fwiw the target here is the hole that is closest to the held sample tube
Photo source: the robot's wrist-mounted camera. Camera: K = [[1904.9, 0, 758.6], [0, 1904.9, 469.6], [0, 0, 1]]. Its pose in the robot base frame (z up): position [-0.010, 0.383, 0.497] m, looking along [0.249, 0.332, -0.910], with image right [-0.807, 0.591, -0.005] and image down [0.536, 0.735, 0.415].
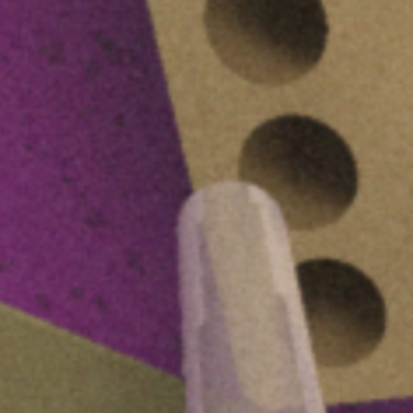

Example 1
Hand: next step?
Tilt the held sample tube's tail end 17° left, pivoting on its tip. Move the held sample tube 1.4 mm right and 1.4 mm down in the image. Then slide it straight in.

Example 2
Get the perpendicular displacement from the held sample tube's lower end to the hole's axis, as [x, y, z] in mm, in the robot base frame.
[-0.3, 2.0, 0.0]

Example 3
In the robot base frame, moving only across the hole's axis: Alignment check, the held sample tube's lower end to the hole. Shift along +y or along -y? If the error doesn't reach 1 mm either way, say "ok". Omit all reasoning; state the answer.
+y

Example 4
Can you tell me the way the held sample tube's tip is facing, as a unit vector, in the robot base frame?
[0.22, -0.18, -0.96]
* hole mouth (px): (298, 173)
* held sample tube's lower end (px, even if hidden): (231, 229)
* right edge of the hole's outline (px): (358, 173)
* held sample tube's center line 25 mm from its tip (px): (240, 295)
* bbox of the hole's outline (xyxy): [238, 114, 358, 231]
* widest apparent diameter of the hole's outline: 125 px
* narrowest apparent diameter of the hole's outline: 112 px
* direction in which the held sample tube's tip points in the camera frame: [-0.28, -0.42, 0.87]
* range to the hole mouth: 28.0 cm
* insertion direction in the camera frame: [0.00, -0.42, 0.91]
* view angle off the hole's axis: 21°
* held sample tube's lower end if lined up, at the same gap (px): (243, 239)
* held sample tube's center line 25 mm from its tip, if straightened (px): (175, 294)
